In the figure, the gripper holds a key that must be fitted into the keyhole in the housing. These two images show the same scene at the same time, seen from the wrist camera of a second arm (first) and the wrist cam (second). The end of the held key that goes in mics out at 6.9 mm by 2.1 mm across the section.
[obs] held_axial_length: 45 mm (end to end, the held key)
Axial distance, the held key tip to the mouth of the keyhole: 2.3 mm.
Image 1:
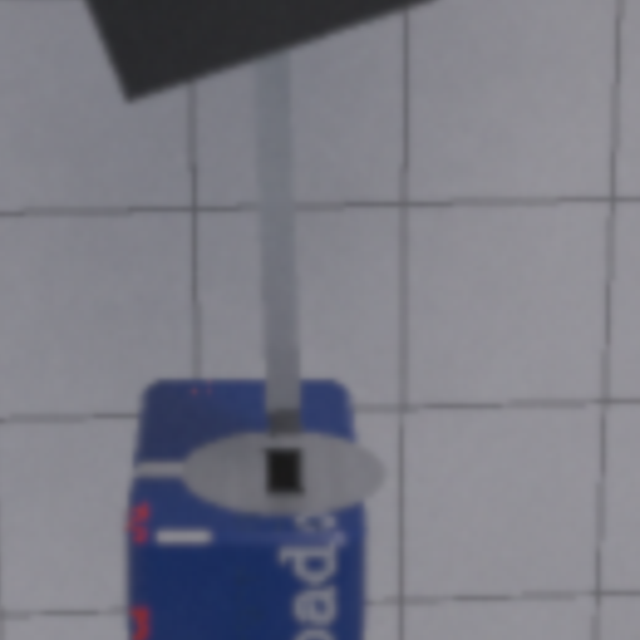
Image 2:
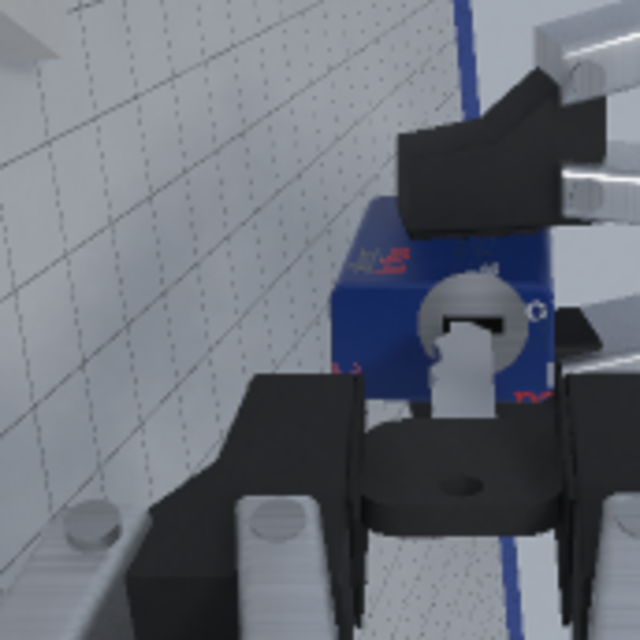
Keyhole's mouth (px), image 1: (284, 471)
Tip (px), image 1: (284, 429)
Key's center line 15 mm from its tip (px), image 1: (276, 204)
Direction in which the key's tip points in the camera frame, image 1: [0.04, 0.90, 0.44]
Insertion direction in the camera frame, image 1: [0.00, 0.92, 0.39]
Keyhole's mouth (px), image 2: (473, 325)
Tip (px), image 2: (460, 331)
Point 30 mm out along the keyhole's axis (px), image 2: (461, 424)
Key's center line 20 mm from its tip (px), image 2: (460, 402)
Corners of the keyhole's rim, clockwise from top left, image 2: (442, 315), (504, 315), (504, 334), (442, 334)
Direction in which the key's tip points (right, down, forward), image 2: [0.00, -0.30, 0.95]
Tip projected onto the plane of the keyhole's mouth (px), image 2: (461, 324)
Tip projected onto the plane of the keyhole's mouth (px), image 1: (284, 462)
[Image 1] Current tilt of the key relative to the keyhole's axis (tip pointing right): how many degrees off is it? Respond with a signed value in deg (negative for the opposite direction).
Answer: 2
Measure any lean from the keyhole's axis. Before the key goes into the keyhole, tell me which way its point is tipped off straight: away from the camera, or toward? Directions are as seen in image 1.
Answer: Away
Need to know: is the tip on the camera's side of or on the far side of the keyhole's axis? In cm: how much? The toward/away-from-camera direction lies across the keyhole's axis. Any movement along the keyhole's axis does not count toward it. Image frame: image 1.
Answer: 0.14 cm to the far side
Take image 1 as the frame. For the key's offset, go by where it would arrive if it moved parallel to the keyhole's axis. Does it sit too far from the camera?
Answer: Yes.
